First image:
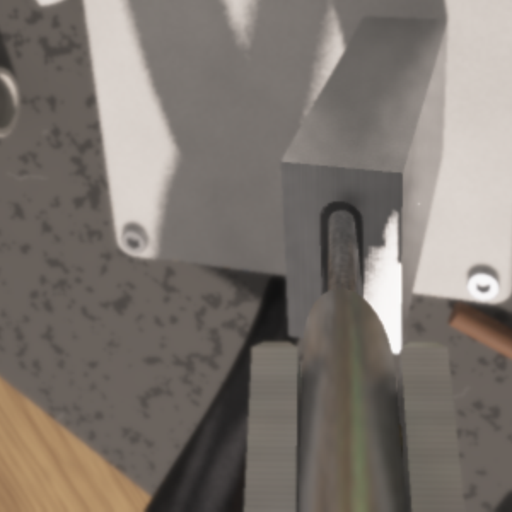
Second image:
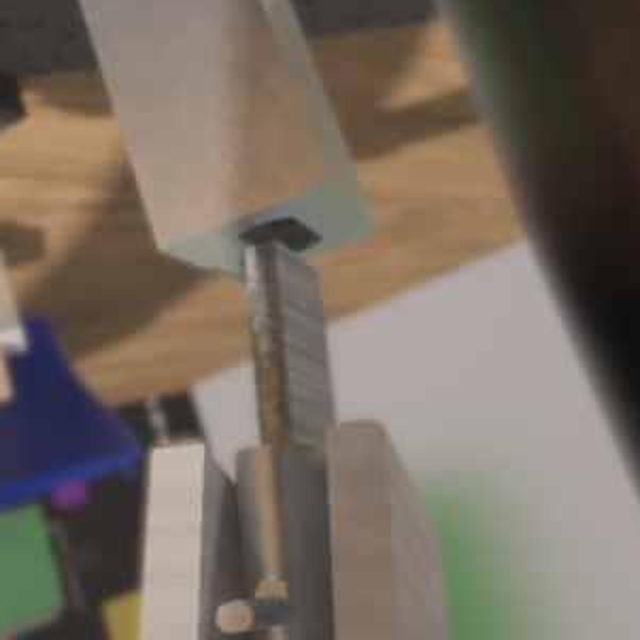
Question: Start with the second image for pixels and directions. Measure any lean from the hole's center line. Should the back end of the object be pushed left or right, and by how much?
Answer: Right, 13.3°

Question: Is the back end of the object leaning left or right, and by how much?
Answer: Left, 13.3°

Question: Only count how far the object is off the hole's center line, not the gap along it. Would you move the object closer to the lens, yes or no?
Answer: Yes

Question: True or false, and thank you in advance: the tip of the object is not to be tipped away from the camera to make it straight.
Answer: True

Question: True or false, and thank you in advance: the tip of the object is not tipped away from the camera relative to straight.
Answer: False

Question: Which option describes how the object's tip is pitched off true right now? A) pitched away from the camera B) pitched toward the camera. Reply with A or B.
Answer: A
